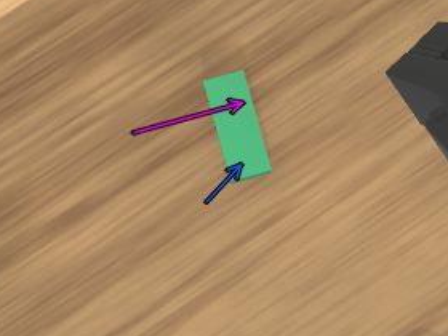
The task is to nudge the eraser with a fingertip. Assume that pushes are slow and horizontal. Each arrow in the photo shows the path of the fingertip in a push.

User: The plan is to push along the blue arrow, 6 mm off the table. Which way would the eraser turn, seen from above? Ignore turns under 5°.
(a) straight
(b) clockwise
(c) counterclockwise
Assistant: c
